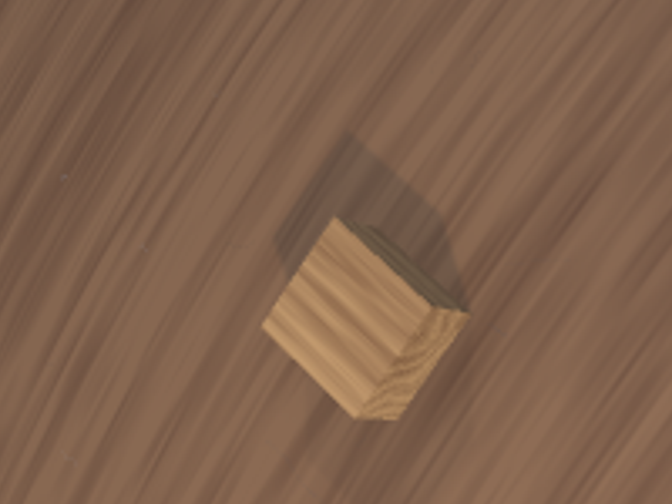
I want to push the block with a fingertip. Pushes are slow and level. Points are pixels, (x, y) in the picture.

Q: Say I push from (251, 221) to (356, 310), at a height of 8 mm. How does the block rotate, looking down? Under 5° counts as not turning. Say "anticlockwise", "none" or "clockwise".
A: none
